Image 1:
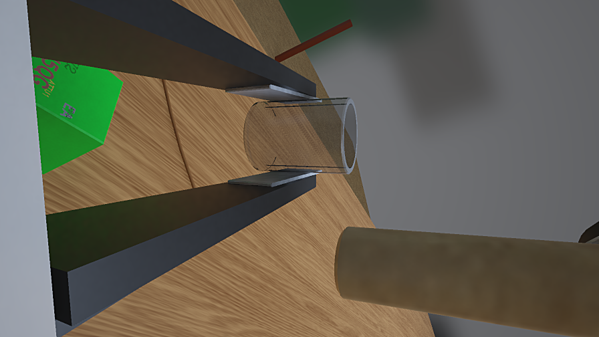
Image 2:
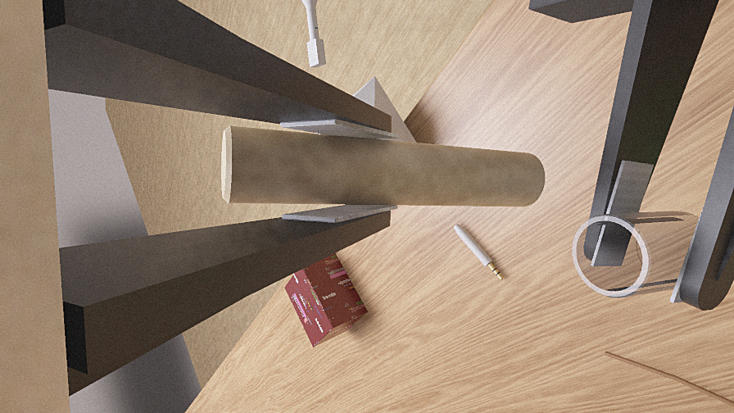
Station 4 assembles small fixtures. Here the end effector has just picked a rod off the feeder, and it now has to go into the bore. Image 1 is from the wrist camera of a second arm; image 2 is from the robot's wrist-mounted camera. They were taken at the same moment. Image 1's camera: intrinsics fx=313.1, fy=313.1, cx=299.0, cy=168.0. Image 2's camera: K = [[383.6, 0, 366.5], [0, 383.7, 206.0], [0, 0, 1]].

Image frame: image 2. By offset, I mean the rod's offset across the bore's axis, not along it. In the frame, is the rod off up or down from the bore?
up
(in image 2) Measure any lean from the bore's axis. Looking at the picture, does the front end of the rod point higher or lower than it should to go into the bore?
lower
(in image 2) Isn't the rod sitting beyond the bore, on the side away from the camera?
Yes
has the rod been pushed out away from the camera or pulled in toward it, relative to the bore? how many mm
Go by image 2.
pushed out away from the camera, 25 mm
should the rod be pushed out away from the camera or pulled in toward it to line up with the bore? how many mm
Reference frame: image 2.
pulled in toward the camera, 25 mm
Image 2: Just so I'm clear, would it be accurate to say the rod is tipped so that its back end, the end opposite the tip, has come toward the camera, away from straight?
Yes
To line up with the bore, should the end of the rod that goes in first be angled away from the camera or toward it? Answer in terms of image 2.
toward
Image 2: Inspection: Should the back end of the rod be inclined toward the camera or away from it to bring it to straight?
The back end should be inclined 3° away from the camera.
